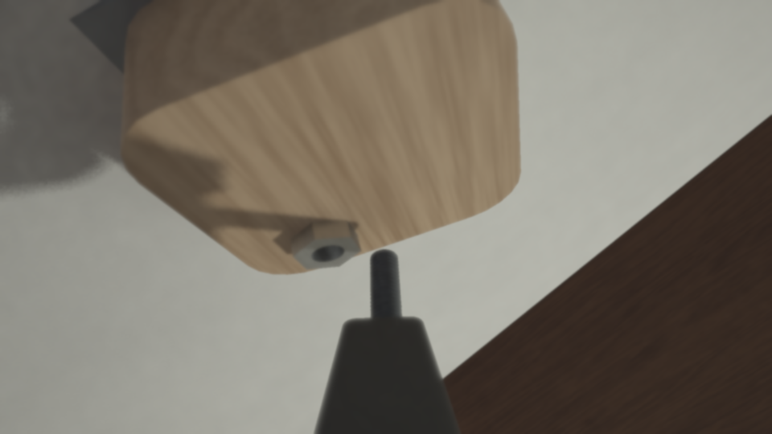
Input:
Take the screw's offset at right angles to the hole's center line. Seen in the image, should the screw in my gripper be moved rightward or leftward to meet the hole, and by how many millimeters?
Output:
Leftward, 11.0 mm

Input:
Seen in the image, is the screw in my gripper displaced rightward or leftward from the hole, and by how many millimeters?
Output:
Rightward, 11.0 mm

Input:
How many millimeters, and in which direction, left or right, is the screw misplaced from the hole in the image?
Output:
11.0 mm, right

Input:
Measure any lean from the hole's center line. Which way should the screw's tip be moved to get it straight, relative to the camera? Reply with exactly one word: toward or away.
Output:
toward

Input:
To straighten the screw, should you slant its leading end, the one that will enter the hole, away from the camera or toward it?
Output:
toward

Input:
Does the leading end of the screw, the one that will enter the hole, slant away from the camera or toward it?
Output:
away

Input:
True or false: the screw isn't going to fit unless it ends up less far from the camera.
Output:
True

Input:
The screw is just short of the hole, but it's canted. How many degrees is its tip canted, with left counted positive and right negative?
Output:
-10°
